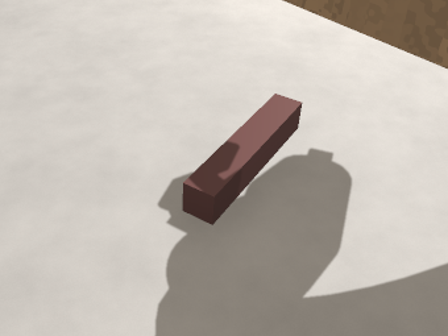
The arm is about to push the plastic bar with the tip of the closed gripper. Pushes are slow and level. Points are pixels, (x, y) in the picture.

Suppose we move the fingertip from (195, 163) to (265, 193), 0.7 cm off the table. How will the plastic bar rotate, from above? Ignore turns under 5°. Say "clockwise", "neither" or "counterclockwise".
counterclockwise

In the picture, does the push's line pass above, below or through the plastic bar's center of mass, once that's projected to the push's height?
Below it

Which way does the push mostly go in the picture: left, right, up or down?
right
